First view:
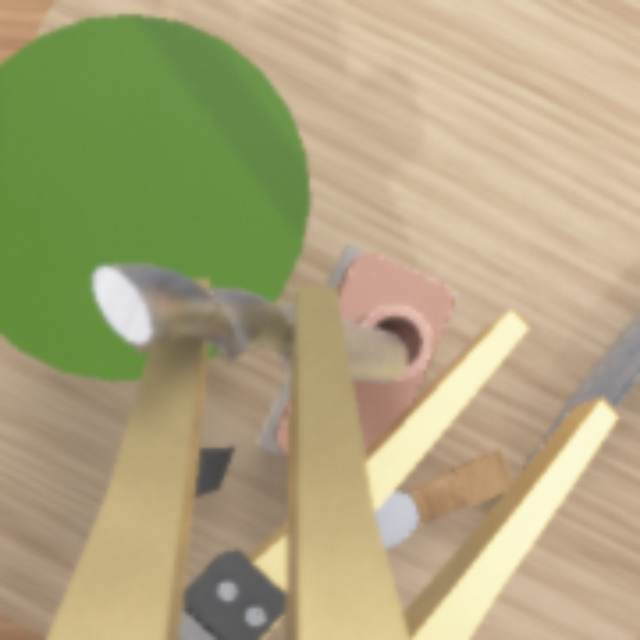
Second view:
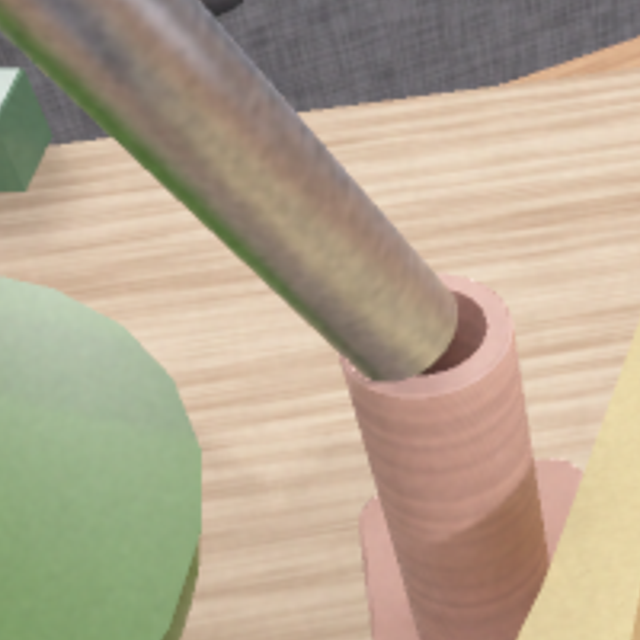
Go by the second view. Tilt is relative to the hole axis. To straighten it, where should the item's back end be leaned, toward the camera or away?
It should be leaned away from the camera.

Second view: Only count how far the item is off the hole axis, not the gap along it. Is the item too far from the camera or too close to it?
Too close to the camera, by 4.3 mm.

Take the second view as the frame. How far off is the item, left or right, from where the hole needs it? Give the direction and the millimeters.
1.5 mm left

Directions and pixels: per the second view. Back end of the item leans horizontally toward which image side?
Left

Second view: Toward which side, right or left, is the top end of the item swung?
left

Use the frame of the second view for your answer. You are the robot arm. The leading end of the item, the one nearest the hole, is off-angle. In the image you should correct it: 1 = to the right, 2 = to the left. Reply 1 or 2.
2
